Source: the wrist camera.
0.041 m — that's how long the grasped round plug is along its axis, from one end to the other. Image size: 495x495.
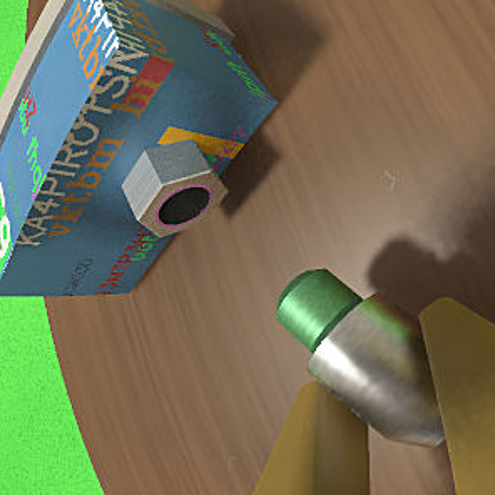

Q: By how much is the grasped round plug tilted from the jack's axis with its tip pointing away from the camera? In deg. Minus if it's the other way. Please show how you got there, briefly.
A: If it were straight, the grasped round plug would be seen about 74° from end-on
It's seen about 69° from end-on
Its rear end leans 74 - 69 = 5° toward the camera, so its tip points away from the camera
So: 5
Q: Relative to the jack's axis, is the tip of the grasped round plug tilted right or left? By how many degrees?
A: left, 11 deg
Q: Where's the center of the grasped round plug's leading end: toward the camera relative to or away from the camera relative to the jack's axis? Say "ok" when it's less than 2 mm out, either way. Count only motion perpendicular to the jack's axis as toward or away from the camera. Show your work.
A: Tip at [296, 289], jack at [184, 206]
Gap along the axis ≈ 37.3 mm
Pushed straight in, it lands at [211, 163]
Its miss has a component of 23.5 px toward the camera
Scale that way ≈ 2.19 px/mm
Offset = 23.5 / 2.19 = 10.7 mm
So: toward
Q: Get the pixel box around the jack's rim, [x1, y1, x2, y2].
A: [158, 186, 210, 224]
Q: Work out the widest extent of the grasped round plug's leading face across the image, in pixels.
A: 50 px
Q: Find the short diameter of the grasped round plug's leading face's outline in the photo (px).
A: 18 px
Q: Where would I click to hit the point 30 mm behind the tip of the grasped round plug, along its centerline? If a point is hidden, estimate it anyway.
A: [410, 385]
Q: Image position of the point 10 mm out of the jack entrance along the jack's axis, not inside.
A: [201, 236]
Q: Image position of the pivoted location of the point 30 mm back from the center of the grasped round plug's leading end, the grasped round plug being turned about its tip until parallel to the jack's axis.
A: [388, 406]
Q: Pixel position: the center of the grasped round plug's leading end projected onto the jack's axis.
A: [259, 328]
